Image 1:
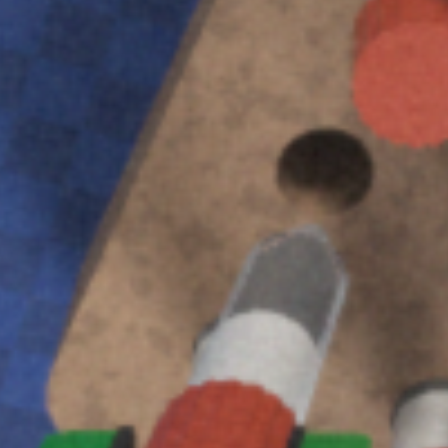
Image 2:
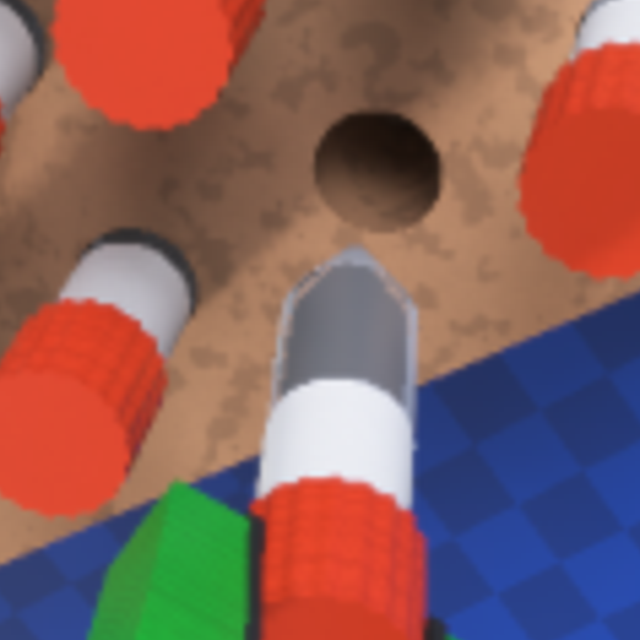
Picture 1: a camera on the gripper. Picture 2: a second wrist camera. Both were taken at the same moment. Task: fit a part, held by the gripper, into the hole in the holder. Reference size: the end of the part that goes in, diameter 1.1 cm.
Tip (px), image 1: (311, 235)
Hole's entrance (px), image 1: (325, 172)
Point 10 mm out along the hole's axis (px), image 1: (323, 210)
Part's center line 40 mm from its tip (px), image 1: (230, 444)
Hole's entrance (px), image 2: (377, 172)
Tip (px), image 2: (355, 260)
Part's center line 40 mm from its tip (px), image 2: (329, 552)
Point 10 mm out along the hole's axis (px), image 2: (358, 220)
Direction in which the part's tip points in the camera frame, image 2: [0.06, -0.63, 0.77]
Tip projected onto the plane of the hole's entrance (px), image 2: (387, 182)
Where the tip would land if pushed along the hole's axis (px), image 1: (315, 171)
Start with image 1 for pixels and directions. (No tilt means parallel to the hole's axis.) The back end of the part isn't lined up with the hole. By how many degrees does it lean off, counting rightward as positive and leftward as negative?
-9°
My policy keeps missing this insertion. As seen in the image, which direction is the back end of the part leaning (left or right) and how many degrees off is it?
Left, 9 degrees
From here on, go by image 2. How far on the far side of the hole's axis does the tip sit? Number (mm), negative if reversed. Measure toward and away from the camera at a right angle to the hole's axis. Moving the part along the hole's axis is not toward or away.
0.5
